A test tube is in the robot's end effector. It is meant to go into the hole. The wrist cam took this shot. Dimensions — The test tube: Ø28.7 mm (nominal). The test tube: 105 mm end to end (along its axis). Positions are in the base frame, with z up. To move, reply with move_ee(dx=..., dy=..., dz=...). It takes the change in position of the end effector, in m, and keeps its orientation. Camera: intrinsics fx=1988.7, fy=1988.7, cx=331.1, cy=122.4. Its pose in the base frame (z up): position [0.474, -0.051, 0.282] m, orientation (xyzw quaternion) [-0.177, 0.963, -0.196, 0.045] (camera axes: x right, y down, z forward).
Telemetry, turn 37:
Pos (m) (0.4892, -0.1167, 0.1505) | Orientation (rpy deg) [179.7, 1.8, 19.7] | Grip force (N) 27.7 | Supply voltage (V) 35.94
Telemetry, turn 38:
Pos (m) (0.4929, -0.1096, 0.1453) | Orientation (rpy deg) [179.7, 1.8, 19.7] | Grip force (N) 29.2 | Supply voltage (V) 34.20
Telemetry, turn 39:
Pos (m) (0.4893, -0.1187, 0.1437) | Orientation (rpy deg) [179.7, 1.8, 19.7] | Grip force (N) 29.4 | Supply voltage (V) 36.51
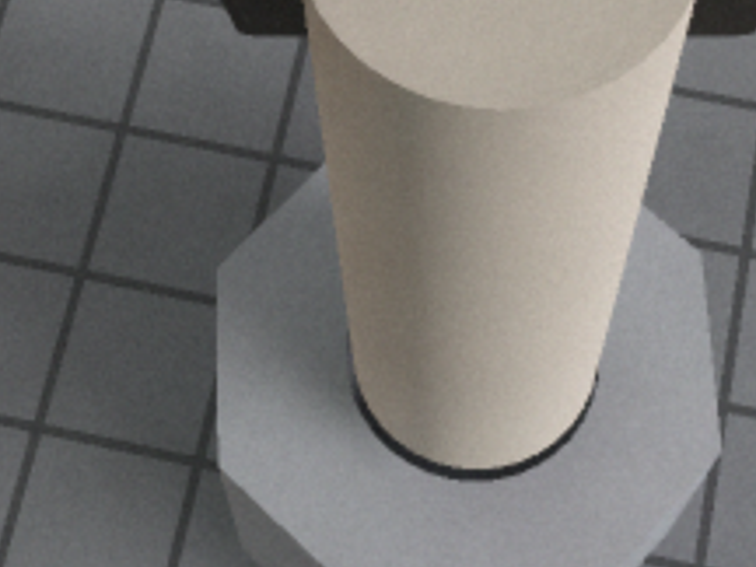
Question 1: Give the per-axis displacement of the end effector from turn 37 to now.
(0.0001, -0.0020, -0.0068)
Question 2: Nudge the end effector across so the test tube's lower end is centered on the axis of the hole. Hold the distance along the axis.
move_ee(dx=0.0003, dy=-0.0009, dz=0.0000)
